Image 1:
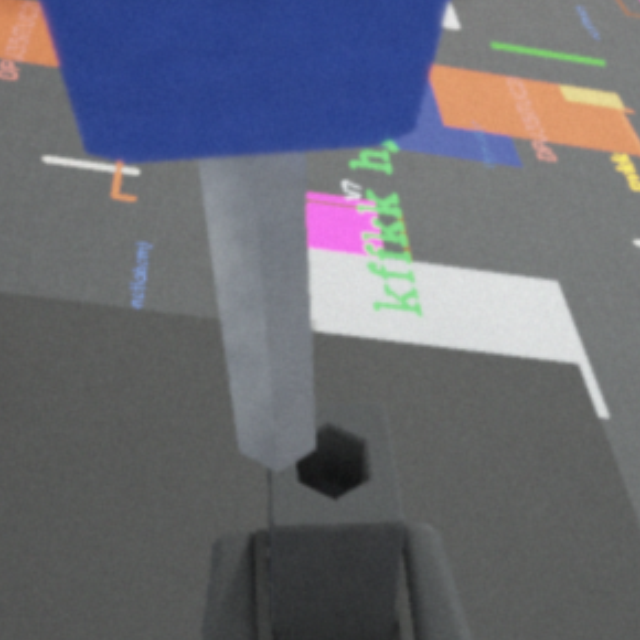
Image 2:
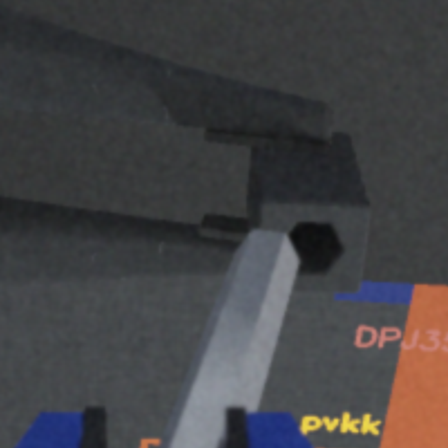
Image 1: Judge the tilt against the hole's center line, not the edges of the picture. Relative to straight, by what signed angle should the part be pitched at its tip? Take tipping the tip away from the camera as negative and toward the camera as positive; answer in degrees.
+11°

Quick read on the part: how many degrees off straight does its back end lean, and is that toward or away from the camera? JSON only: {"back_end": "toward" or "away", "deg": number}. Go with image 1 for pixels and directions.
{"back_end": "toward", "deg": 11}

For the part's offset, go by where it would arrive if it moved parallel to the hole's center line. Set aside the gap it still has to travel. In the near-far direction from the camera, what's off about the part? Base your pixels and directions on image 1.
It's too near the camera.

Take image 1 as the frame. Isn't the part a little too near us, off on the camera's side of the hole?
Yes

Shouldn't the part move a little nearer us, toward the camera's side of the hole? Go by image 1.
No

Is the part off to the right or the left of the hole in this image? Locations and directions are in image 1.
The left

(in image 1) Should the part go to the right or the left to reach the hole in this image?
The right
